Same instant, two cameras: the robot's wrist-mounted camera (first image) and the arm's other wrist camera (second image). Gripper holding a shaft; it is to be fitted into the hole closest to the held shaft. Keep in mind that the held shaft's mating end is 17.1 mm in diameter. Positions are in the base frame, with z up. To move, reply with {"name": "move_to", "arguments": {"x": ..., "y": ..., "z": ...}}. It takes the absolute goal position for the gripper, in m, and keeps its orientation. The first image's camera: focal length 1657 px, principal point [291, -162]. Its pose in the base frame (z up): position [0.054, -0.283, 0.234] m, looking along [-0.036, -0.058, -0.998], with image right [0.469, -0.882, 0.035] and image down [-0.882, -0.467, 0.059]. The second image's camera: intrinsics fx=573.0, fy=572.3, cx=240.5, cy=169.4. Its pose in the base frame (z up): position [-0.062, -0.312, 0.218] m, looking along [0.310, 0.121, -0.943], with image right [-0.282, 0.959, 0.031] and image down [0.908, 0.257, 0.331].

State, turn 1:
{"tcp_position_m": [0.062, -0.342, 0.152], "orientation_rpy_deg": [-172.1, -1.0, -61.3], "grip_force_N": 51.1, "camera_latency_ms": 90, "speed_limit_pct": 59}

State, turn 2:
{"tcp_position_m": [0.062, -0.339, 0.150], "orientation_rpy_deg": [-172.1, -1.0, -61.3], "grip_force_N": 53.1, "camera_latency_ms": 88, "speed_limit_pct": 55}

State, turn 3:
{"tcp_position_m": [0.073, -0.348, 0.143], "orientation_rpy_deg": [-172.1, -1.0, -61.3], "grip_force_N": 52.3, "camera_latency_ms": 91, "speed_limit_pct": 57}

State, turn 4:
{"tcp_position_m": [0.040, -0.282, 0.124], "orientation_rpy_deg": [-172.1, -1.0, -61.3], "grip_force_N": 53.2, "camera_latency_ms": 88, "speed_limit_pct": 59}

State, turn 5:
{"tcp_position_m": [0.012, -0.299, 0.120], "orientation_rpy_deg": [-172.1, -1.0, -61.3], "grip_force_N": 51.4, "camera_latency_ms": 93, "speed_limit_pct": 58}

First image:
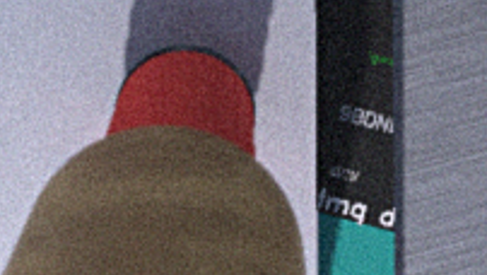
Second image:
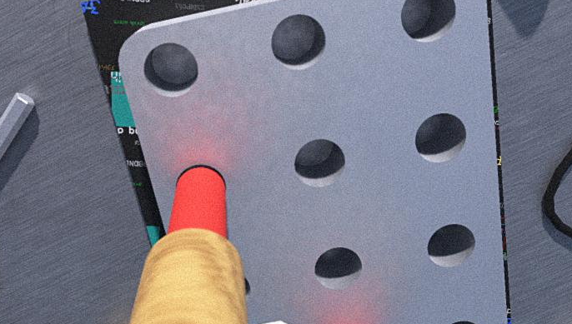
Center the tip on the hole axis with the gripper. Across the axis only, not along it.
{"name": "move_to", "arguments": {"x": 0.012, "y": -0.299, "z": 0.120}}
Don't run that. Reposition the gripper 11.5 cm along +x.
{"name": "move_to", "arguments": {"x": 0.127, "y": -0.299, "z": 0.120}}
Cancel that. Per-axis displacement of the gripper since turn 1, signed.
[-0.050, 0.043, -0.032]
